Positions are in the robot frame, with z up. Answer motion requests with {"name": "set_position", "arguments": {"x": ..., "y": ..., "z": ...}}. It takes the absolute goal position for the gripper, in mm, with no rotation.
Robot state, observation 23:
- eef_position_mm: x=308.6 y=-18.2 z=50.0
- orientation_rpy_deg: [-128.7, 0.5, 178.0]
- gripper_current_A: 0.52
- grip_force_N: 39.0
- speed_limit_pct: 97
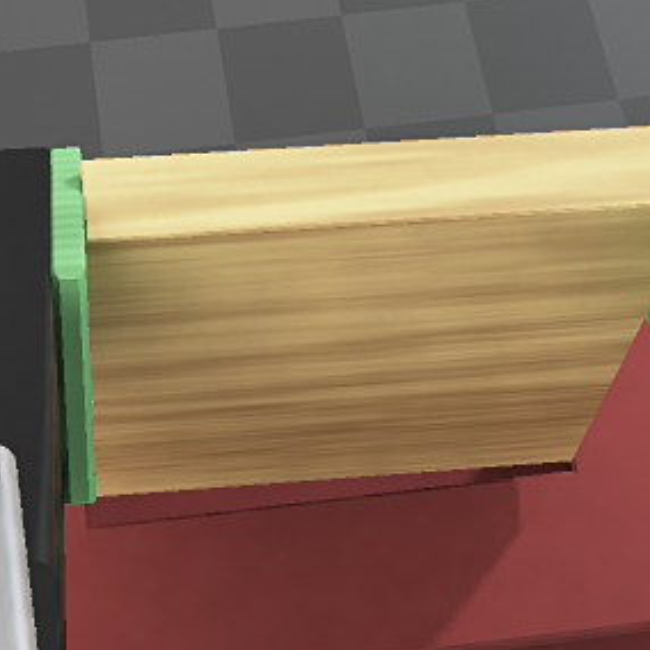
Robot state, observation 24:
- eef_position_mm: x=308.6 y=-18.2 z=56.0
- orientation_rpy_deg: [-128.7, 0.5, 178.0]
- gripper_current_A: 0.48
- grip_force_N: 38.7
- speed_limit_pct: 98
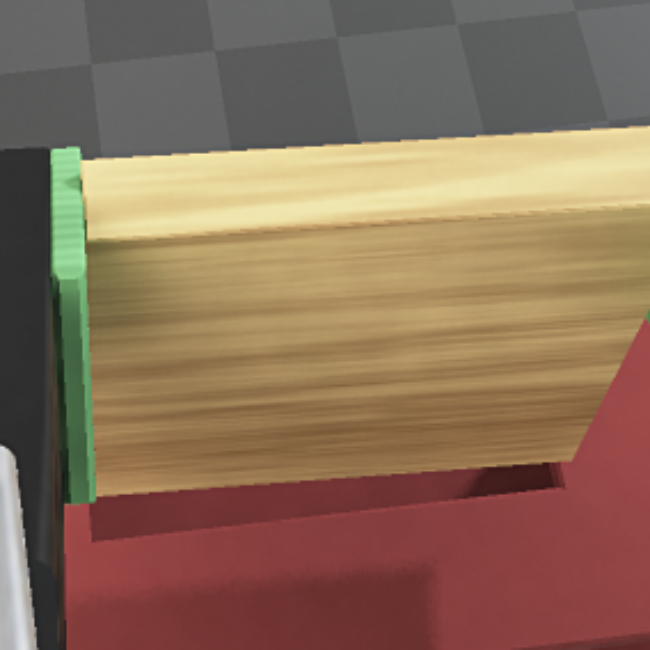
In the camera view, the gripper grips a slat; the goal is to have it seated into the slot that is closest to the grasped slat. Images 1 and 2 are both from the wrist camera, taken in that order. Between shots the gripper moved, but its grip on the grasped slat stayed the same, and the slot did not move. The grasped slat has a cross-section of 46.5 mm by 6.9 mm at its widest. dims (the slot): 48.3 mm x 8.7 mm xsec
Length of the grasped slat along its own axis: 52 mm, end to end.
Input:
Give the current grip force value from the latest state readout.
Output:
38.7 N
